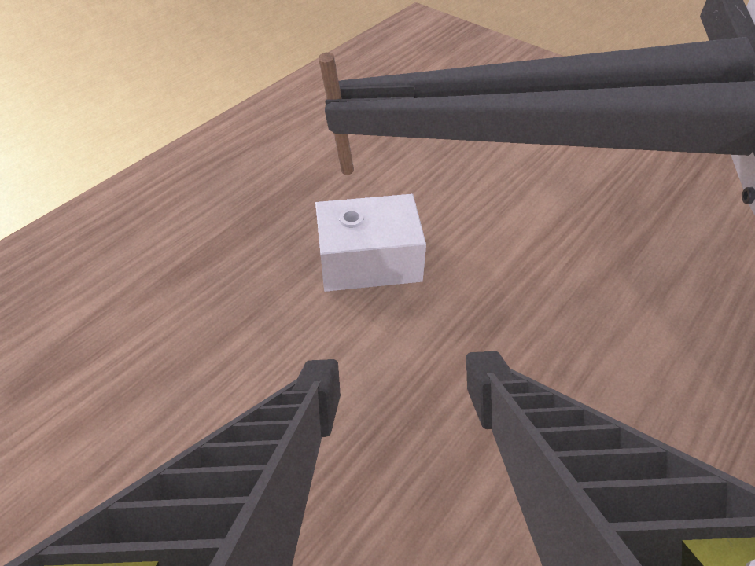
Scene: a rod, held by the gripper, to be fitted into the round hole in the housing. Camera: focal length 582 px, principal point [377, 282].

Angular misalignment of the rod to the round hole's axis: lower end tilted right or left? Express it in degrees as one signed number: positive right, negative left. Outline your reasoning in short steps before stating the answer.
Lower end at [347, 170]
30 mm back along its center line: [334, 98]
If it were straight, that would be at [344, 90]
The difference has a component of 10.3 px left
At about 3.39 px/mm, that's 10.3 / 3.39 = 3.0 mm
Its top leans asin(3.0 / 30) = 6° that way, so its lower end points right
So: 6
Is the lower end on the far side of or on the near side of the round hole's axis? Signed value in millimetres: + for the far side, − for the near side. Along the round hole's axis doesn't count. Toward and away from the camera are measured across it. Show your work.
Lower end at [347, 170], round hole at [351, 216]
Gap along the axis ≈ 21.6 mm
Pushed straight in, it lands at [349, 216]
Its miss has a component of 0.2 px to the near side
Scale that way ≈ 1.89 px/mm
Offset = 0.2 / 1.89 = 0.1 mm
So: -0.1
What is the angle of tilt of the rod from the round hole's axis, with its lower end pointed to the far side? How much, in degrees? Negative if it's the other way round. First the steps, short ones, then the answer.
Lower end at [347, 170]
30 mm back along its center line: [334, 98]
If it were straight, that would be at [344, 90]
The difference has a component of 6.9 px to the near side
At about 1.87 px/mm, that's 6.9 / 1.87 = 3.7 mm
Its top leans asin(3.7 / 30) = 7° that way, so its lower end points to the far side
So: 7
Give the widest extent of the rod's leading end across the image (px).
13
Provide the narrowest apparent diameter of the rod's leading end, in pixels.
9
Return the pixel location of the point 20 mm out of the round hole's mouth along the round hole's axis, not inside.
[349, 173]
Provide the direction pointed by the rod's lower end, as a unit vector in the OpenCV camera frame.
[0.09, 0.54, 0.84]
